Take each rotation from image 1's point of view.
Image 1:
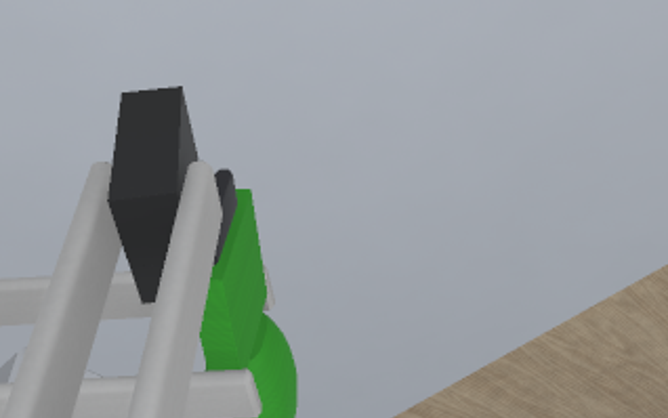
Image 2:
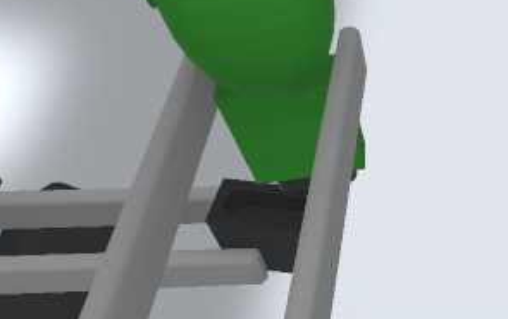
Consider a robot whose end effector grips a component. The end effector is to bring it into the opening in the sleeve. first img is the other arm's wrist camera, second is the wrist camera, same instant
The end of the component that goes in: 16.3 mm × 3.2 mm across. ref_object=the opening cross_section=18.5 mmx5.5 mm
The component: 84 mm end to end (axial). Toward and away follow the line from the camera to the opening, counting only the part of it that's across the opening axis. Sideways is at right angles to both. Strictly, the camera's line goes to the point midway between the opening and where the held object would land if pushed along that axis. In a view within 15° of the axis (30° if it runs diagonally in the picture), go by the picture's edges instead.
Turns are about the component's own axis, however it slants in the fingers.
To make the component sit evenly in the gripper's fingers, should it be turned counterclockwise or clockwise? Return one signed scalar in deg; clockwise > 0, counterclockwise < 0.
-6.4

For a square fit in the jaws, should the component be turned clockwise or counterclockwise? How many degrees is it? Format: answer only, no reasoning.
6.4° counterclockwise
